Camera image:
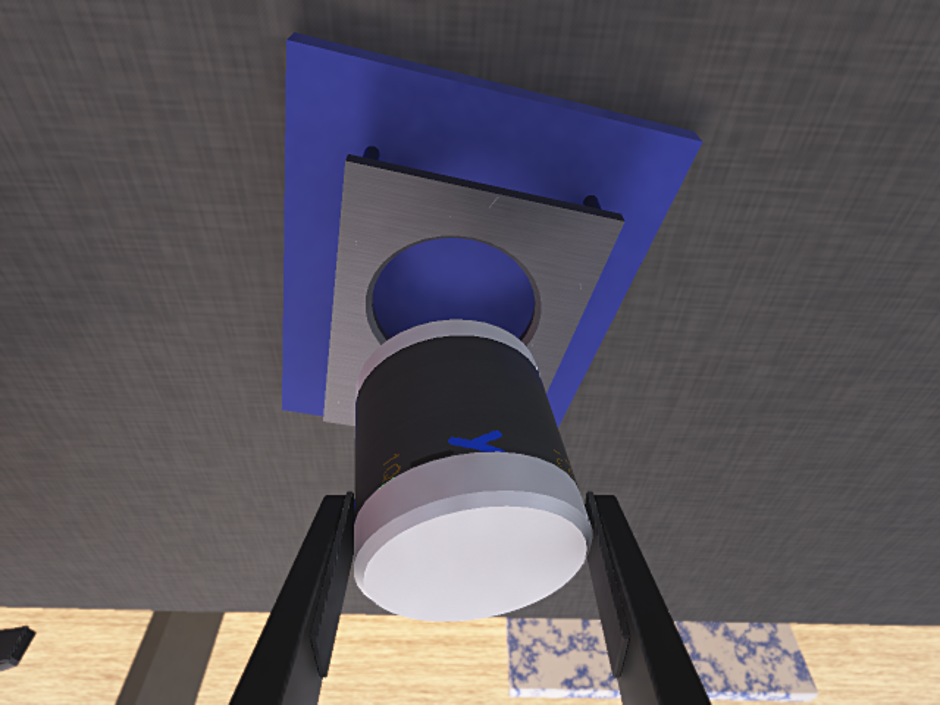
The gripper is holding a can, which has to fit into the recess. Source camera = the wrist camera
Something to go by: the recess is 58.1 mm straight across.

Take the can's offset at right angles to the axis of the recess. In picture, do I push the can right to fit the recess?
Yes
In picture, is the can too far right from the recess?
No
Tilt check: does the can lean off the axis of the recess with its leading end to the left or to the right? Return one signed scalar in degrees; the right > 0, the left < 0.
-8
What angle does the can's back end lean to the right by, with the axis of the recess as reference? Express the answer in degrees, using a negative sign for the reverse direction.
8
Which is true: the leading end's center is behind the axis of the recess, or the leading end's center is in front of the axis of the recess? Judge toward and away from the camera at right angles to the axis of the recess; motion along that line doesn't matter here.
in front
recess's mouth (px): [453, 313]
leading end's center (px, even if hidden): [447, 386]
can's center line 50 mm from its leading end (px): [474, 549]
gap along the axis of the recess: 46 mm
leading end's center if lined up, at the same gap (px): [450, 409]
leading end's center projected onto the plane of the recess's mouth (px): [451, 291]
